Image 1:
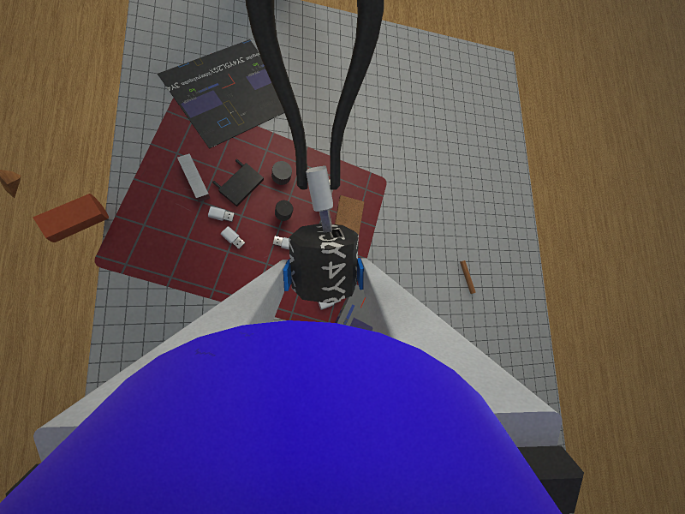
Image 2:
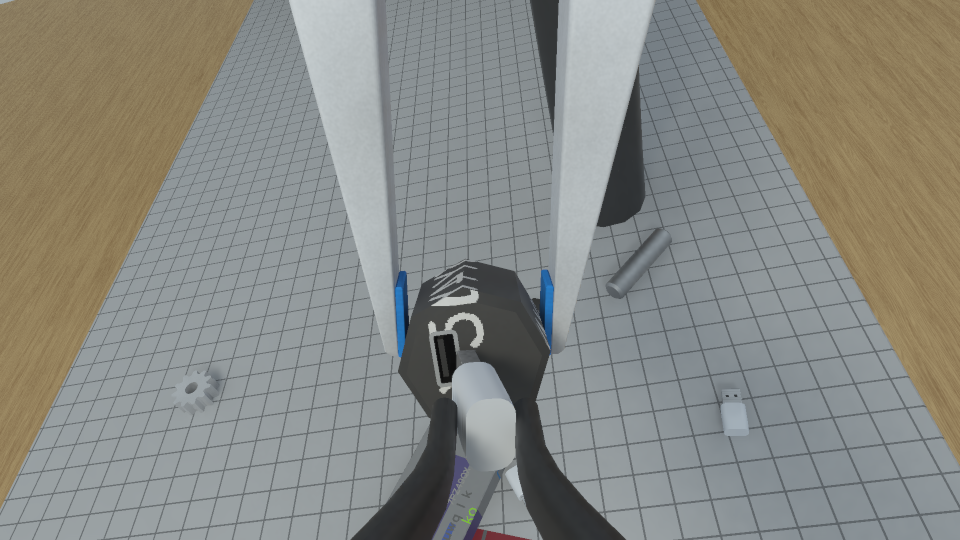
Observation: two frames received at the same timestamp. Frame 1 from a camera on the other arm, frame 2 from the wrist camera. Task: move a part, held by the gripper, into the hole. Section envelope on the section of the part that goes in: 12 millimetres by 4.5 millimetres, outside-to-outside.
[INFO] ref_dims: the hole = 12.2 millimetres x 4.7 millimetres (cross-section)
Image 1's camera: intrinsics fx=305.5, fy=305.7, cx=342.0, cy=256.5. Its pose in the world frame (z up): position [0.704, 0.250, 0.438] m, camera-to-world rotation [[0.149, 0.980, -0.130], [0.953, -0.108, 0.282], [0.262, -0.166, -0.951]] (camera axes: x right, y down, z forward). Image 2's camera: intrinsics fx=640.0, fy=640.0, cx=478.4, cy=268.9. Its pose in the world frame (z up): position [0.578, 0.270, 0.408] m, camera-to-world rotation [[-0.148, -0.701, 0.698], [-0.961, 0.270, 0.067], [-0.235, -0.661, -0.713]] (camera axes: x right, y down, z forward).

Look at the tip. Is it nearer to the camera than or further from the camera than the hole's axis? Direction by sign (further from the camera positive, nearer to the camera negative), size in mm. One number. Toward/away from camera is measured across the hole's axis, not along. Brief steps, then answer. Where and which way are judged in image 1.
Image 1: tip at (327, 228), hole at (336, 233)
Image 2: tip at (465, 373), hole at (446, 358)
Let g be the gap along the axis, d the offset away from image 1's camera, and s the offset to the right in image 1
s ≈ -4.5 mm
In image 1 it looks 2.3 mm out along the axis: 0.95 g + 0.32 d = 2.3
In image 2 it looks 3.0 mm out along the axis: 0.38 g + 0.92 d + 0.13 s = 3.0
Solving: g = 1.3 mm, d = 3.4 mm
Final answer: 3.4
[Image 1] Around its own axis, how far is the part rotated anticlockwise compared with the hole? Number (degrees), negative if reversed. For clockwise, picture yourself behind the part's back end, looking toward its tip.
-8
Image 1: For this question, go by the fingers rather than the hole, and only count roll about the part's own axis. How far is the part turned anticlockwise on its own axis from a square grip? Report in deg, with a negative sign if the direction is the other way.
0
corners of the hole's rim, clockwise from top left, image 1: (330, 229), (338, 229), (342, 236), (333, 237)
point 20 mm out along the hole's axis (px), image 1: (336, 195)
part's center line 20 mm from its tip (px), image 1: (320, 191)
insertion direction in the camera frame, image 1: [-0.01, 0.92, 0.39]
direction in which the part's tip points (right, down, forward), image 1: [0.16, 0.90, 0.41]
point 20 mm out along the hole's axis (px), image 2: (442, 395)
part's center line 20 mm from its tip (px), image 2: (480, 409)
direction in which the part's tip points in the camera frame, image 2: [-0.17, -0.22, 0.96]
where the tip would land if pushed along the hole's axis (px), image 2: (465, 371)
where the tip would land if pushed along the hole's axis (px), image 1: (327, 231)
